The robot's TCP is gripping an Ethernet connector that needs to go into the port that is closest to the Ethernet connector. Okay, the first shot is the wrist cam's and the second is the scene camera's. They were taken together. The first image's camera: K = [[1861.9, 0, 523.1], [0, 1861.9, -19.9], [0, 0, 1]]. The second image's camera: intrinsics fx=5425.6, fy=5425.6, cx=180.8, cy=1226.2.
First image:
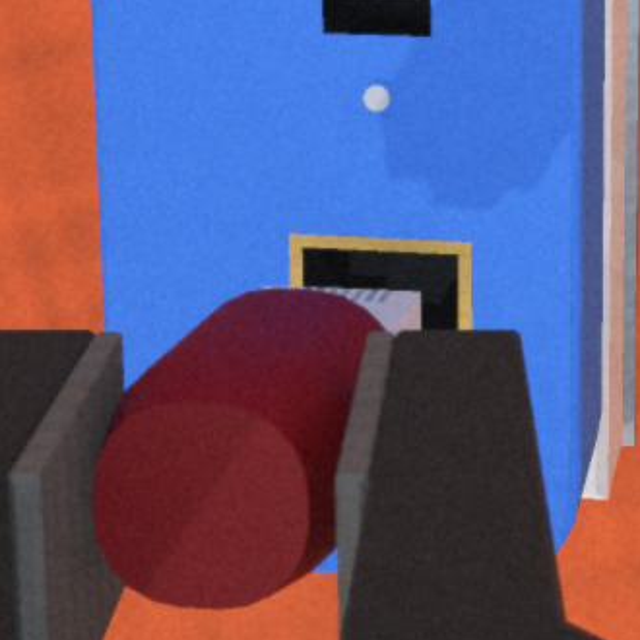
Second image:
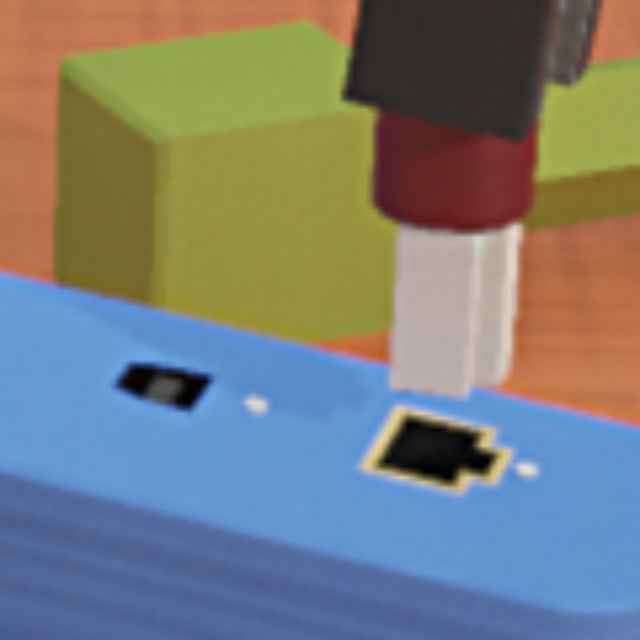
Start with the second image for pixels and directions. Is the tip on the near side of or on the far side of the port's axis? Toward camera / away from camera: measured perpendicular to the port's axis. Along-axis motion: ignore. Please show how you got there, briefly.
The second image: tip at (441, 372), port at (429, 450)
The first image: tip at (343, 332), port at (380, 296)
Let g be the gap along the axis, d the offset away from the second image's camera, and s the offset to the right in the second image
s ≈ -0.1 mm
In the second image it looks 6.8 mm out along the axis: 0.91 g + 0.42 d = 6.8
In the first image it looks 3.7 mm out along the axis: 0.4 g - 0.6 d + 0.69 s = 3.7
Solving: g = 7.9 mm, d = -1.0 mm
Final answer: Near side
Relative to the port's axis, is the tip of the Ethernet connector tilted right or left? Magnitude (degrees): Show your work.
Tip at (441, 372)
20 mm back along its center line: (456, 149)
If it were straight, that would be at (479, 157)
The difference has a component of 24.9 px left
At about 11.78 px/mm, that's 24.9 / 11.78 = 2.1 mm
Its back end leans asin(2.1 / 20) = 6° that way, so its tip points right
Final answer: 6 degrees right
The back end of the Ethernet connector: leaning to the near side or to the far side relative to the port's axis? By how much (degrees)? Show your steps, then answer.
If it were straight, the Ethernet connector would be seen about 66° from end-on
It's seen about 69° from end-on
Its back end leans 69 - 66 = 3° to the far side, so its tip points to the near side
Final answer: 3 degrees to the far side
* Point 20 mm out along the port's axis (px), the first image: (313, 396)
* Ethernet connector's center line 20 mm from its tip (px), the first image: (277, 411)
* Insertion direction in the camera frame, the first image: [0.15, -0.17, 0.97]
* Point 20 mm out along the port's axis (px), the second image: (467, 239)
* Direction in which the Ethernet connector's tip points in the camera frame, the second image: [-0.04, 0.87, 0.50]
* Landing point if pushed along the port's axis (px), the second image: (426, 454)
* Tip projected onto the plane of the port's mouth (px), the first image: (368, 295)
